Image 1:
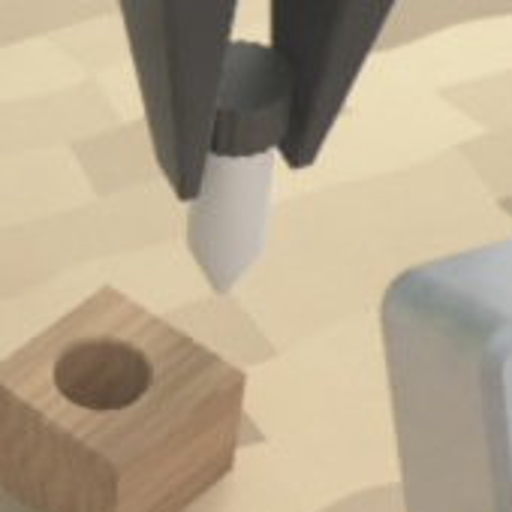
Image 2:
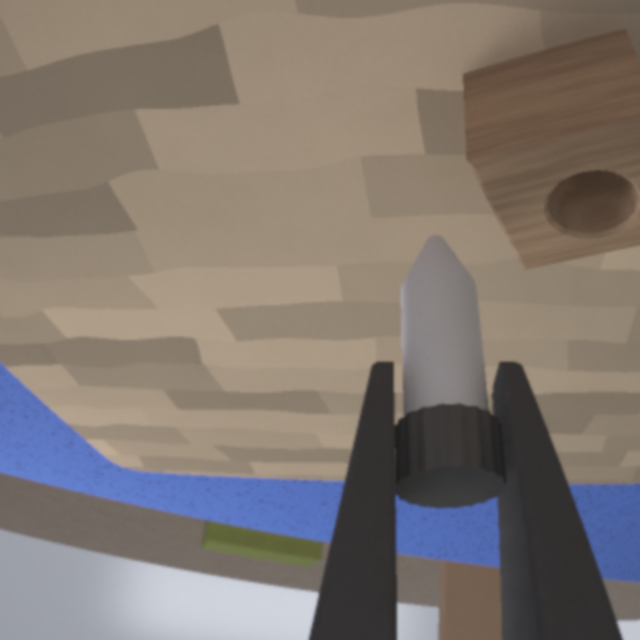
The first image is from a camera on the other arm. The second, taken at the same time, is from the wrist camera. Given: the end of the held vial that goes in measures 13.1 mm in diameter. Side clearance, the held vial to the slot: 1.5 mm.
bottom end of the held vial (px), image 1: (221, 286)
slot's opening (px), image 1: (101, 372)
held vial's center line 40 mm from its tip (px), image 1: (236, 114)
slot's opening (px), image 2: (593, 206)
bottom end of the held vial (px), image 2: (435, 241)
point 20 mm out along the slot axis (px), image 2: (609, 300)
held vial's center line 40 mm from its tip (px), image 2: (447, 439)
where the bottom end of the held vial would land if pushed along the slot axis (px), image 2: (435, 240)
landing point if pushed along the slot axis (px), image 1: (220, 287)
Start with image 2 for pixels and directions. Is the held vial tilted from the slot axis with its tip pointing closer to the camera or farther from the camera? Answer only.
farther
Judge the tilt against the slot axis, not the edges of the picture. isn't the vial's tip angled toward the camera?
no
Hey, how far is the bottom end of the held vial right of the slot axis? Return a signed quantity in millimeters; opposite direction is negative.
-28.7
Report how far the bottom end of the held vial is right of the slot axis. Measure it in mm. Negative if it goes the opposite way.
-28.7
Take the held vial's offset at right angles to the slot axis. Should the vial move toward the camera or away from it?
toward
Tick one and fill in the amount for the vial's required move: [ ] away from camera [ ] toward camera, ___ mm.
Toward camera, 6.3 mm
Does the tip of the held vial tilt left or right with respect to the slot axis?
left
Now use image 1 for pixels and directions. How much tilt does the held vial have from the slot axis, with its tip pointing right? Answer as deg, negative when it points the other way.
2
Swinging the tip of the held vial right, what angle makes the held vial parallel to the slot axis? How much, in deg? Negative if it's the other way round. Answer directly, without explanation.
-2
